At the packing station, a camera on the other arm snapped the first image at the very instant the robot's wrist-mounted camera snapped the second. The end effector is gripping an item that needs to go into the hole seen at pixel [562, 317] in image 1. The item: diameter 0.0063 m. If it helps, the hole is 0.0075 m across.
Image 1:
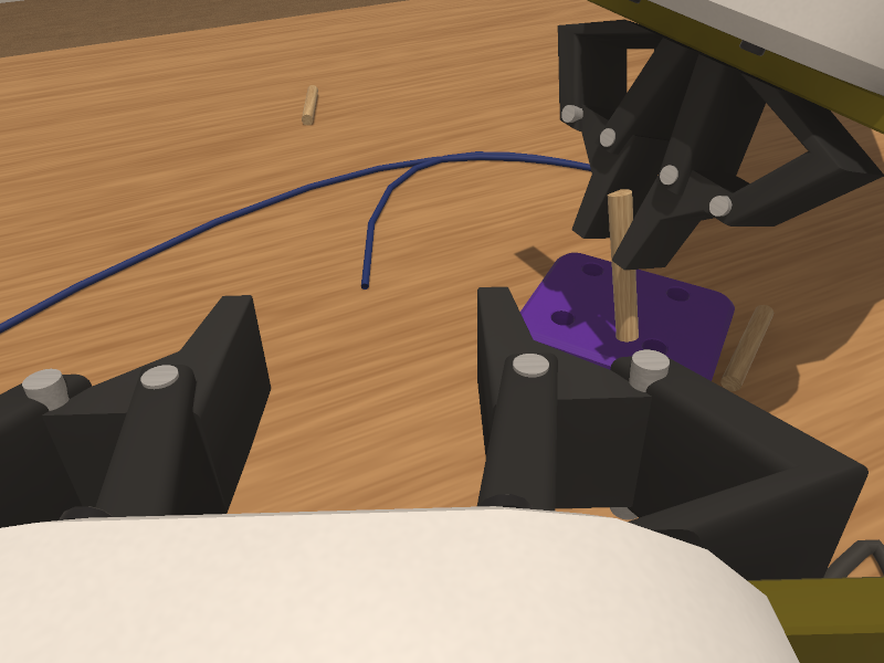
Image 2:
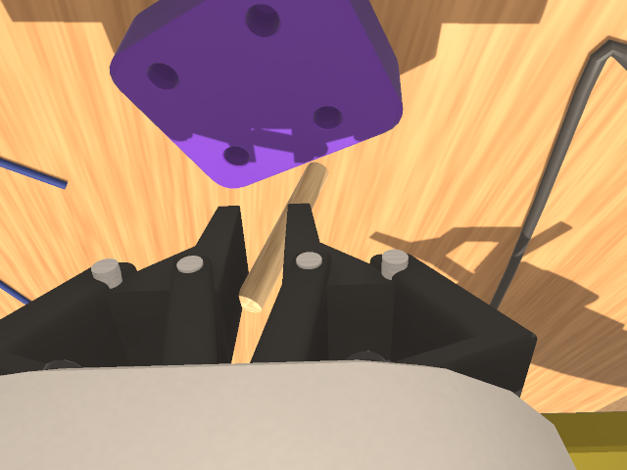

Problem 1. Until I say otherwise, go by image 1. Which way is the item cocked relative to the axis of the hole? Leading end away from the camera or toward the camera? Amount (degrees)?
toward, 11.8°
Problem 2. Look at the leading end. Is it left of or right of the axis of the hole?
right
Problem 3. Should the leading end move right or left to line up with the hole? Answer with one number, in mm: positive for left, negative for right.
20.1
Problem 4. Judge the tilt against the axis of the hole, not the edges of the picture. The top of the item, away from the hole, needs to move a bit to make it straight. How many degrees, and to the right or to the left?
13.6° to the right
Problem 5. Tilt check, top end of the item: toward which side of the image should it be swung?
Right
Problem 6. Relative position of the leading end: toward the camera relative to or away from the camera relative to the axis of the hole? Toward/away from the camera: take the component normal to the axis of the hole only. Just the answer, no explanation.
toward
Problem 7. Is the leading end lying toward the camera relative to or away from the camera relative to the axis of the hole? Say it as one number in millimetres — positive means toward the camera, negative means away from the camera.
13.0
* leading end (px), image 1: [627, 336]
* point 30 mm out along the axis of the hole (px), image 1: [574, 239]
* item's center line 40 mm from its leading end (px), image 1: [620, 205]
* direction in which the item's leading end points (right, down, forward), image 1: [0.18, 0.88, 0.44]
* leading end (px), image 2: [317, 171]
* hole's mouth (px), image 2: [236, 157]
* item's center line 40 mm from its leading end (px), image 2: [254, 292]
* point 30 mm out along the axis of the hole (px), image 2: [218, 241]
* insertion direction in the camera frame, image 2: [0.05, -0.80, 0.60]
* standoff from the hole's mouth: 8.0 mm
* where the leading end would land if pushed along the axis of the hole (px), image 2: [319, 150]
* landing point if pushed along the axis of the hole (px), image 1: [622, 356]
